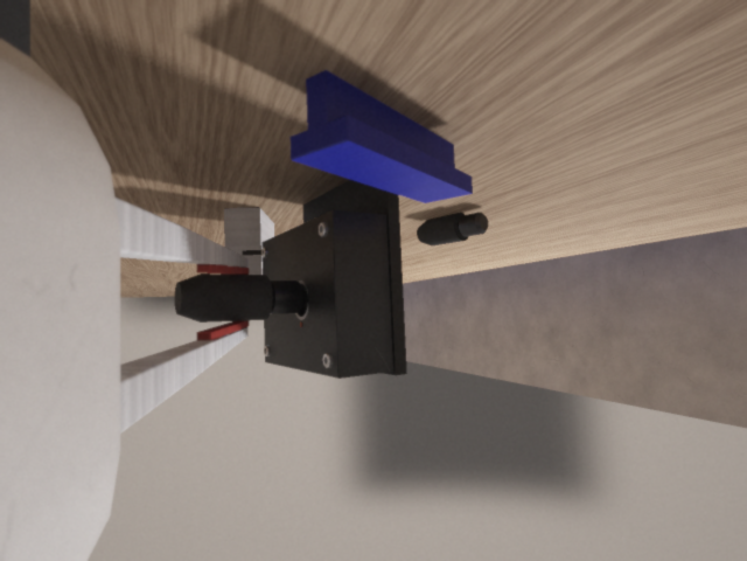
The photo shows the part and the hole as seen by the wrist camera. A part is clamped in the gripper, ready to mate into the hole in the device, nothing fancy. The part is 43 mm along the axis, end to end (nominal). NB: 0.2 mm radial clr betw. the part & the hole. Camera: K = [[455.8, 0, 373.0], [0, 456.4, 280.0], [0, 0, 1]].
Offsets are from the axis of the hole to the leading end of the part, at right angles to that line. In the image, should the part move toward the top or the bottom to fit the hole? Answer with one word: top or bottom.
bottom
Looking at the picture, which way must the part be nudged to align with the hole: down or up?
Down
